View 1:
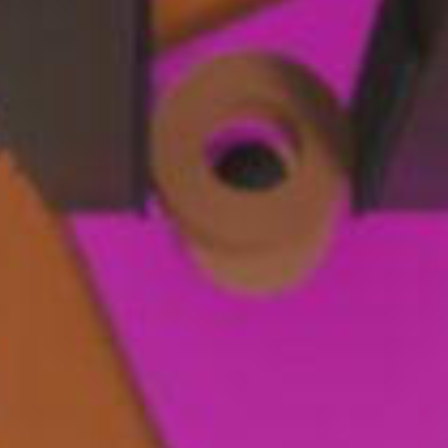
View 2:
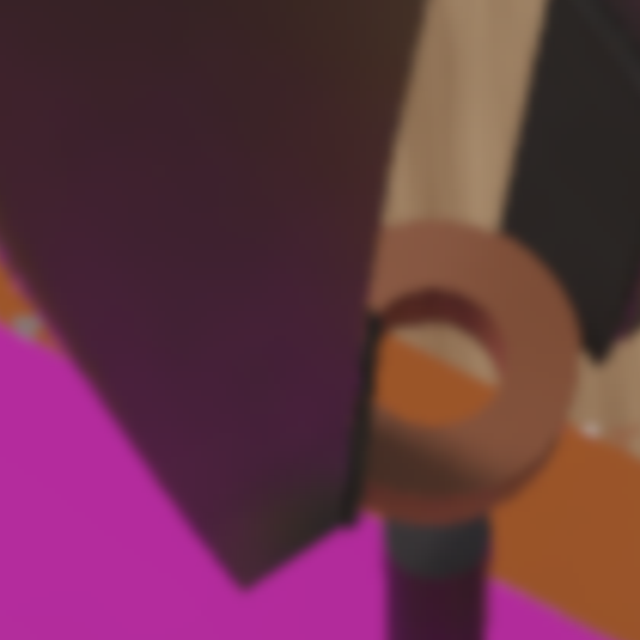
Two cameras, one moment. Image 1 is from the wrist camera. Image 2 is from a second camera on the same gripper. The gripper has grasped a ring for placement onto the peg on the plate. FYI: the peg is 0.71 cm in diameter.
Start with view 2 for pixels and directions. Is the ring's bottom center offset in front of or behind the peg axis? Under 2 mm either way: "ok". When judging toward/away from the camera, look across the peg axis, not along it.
ok

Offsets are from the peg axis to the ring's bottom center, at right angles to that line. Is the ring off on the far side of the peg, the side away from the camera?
Yes

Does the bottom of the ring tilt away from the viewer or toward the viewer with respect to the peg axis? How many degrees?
14.6° away

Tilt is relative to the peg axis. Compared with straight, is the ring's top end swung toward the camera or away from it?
The top end is swung toward the camera.

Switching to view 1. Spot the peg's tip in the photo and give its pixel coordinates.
(250, 179)

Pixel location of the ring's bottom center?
(247, 168)

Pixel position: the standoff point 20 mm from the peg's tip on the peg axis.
(244, 144)

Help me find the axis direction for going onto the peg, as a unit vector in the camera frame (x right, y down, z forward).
[0.09, -0.08, 0.99]

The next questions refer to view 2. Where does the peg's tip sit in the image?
(437, 530)

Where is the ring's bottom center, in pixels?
(428, 390)

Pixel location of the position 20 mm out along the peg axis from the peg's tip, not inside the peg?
(438, 327)

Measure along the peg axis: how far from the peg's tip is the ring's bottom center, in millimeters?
13 mm

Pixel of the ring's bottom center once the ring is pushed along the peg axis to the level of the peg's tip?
(427, 520)

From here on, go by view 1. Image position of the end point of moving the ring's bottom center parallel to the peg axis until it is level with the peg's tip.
(251, 189)
